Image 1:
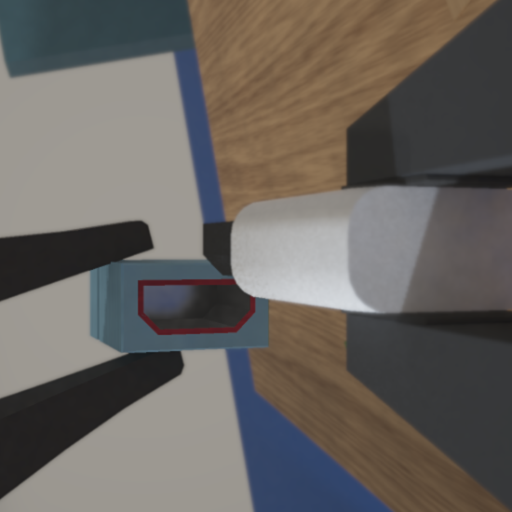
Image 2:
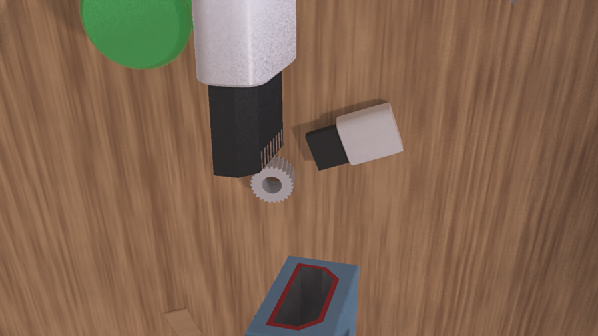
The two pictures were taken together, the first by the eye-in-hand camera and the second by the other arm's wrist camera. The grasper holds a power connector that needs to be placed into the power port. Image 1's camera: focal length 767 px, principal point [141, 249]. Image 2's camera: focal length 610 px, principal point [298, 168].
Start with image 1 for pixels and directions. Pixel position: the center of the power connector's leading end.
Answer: [266, 249]
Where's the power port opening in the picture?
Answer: [197, 306]
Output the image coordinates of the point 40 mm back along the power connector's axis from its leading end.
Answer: [429, 249]
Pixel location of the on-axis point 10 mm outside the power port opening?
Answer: [217, 311]
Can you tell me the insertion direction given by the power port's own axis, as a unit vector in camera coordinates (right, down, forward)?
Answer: [-0.28, -0.01, 0.96]
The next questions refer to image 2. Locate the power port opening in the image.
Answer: [307, 295]
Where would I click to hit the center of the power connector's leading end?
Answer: [253, 157]
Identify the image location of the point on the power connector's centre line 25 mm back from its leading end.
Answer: [248, 28]
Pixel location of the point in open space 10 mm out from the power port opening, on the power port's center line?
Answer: [307, 253]
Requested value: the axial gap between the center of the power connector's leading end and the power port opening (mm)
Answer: 30 mm
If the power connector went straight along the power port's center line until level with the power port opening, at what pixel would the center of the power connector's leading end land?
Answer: [255, 286]
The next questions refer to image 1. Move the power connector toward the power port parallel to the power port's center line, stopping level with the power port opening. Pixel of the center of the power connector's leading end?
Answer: [199, 247]
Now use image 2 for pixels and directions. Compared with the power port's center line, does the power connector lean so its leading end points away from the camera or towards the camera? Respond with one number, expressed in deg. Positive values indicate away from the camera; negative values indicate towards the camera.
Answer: 0
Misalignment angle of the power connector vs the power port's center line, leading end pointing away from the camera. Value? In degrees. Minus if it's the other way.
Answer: 0
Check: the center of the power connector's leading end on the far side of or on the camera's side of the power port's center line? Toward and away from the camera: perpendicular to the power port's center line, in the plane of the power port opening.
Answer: far side
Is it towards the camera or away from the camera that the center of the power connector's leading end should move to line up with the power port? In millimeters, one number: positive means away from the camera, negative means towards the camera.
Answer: -3
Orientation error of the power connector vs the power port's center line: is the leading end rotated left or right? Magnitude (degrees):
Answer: right, 1°
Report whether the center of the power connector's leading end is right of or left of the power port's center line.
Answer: left
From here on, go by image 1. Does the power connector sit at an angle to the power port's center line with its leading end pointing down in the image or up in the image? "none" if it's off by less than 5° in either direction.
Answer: none
